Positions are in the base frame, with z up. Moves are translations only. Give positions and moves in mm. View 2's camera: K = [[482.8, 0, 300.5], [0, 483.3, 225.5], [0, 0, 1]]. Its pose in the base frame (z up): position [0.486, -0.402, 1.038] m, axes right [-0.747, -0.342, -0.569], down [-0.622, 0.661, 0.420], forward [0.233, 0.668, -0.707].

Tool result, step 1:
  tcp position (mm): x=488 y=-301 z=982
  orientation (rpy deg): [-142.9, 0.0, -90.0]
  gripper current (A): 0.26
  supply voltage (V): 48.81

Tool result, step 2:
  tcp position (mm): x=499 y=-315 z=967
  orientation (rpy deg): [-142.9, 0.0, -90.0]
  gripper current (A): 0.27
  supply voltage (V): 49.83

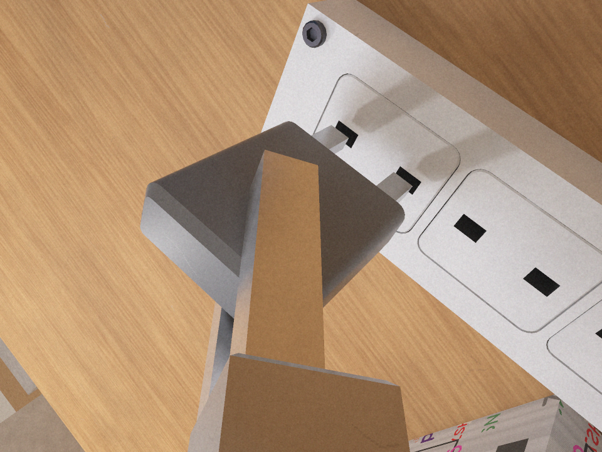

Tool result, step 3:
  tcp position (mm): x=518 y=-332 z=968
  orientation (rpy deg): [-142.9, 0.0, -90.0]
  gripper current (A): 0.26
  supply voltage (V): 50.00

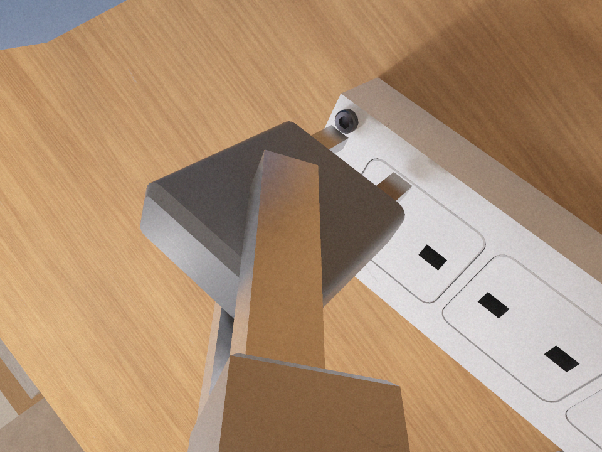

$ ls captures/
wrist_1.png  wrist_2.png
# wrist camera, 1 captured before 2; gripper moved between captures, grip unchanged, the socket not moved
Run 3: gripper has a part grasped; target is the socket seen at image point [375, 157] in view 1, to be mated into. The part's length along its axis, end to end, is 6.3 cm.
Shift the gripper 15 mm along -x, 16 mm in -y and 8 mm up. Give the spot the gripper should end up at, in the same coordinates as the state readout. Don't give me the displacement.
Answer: x=503 y=-348 z=976
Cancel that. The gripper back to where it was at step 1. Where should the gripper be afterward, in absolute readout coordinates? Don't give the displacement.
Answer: x=488 y=-301 z=982
